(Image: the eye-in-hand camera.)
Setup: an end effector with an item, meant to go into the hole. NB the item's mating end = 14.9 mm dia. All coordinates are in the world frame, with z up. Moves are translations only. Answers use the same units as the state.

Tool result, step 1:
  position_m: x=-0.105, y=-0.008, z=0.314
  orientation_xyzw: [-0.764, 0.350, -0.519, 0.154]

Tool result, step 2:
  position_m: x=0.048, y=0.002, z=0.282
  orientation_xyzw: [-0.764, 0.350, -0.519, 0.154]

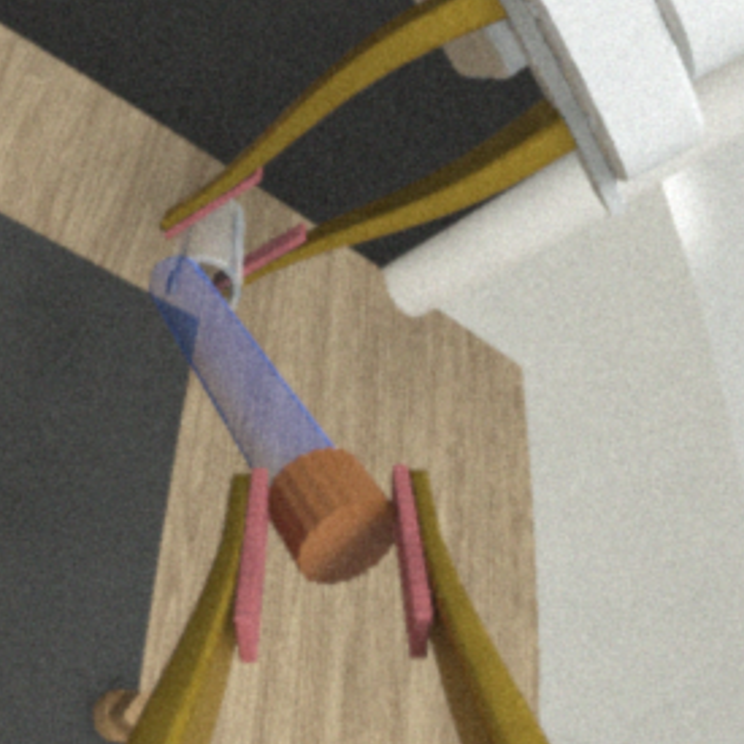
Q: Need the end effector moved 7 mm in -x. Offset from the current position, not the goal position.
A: x=-0.007, y=0.000, z=0.000
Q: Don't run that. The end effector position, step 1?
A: x=-0.105, y=-0.008, z=0.314
